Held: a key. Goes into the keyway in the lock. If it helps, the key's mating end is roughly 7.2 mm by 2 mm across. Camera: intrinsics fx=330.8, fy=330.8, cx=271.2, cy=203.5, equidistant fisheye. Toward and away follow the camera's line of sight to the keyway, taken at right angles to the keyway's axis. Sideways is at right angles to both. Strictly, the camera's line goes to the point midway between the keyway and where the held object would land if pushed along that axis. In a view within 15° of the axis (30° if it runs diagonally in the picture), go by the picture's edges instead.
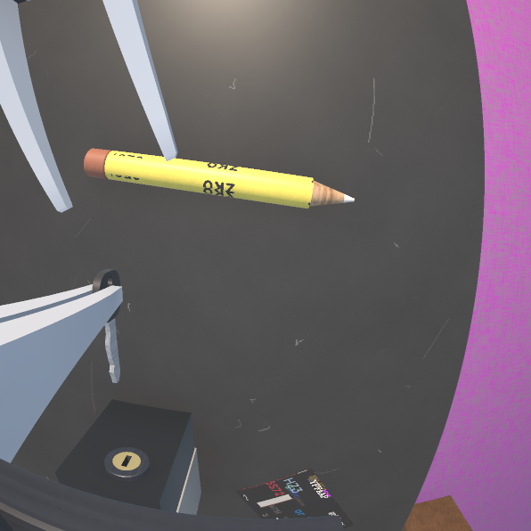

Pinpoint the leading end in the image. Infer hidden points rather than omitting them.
x=115, y=381
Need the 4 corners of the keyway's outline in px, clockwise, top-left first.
x=126, y=455, x=132, y=456, x=126, y=467, x=120, y=465
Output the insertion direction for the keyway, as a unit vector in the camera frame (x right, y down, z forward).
[-0.04, 1.00, 0.00]
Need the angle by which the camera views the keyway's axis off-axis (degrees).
46°
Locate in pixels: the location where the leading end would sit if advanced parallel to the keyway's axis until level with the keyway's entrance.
x=130, y=457
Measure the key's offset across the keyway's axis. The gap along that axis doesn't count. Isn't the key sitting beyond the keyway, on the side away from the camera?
Yes
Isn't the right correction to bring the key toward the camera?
Yes
